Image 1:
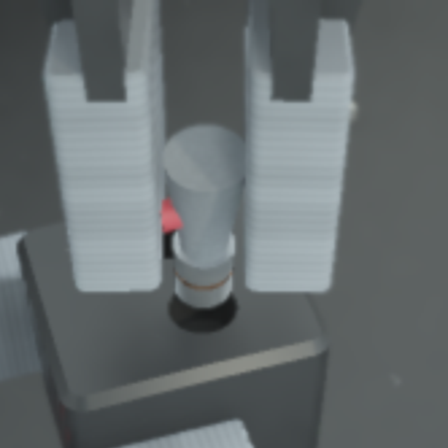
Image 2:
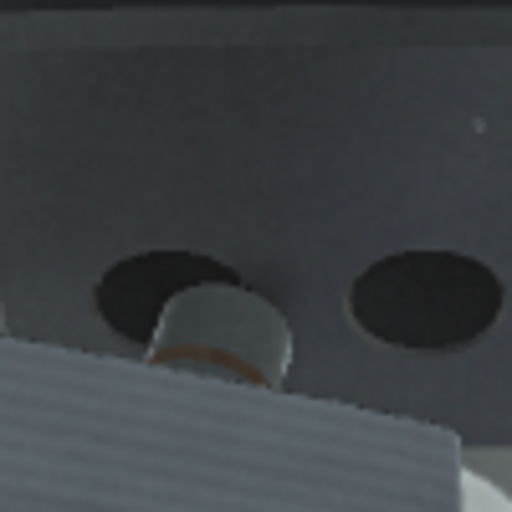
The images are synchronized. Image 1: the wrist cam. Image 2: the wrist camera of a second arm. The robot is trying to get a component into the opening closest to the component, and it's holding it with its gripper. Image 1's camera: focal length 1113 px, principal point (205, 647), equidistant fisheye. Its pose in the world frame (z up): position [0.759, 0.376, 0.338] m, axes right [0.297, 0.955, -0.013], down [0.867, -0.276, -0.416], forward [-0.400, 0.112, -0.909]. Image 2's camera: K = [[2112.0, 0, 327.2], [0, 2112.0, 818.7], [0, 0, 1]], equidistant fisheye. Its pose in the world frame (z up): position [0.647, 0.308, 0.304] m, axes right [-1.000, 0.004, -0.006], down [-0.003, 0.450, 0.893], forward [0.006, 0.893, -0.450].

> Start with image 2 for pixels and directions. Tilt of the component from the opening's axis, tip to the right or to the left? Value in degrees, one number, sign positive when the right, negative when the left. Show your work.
Tip at (228, 328)
10 mm back along its center line: (187, 454)
If it were straight, that would be at (223, 459)
The difference has a component of 36.2 px to the left
At about 17.27 px/mm, that's 36.2 / 17.27 = 2.1 mm
Its back end leans asin(2.1 / 10) = 12° that way, so its tip points to the right
Answer: 12
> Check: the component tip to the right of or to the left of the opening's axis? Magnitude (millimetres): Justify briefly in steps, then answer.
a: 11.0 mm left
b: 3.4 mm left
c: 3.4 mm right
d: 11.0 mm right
Tip at (228, 328), opening at (172, 305)
Gap along the axis ≈ 1.0 mm
Pushed straight in, it lands at (228, 316)
Its miss has a component of 56.4 px to the right
Scale that way ≈ 16.48 px/mm
Offset = 56.4 / 16.48 = 3.4 mm
Answer: c
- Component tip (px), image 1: (202, 284)
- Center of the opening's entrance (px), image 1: (202, 307)
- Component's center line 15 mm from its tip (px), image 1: (204, 225)
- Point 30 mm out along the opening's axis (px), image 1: (198, 143)
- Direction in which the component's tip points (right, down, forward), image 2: [0.21, -0.86, 0.47]
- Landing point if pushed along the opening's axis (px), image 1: (202, 289)
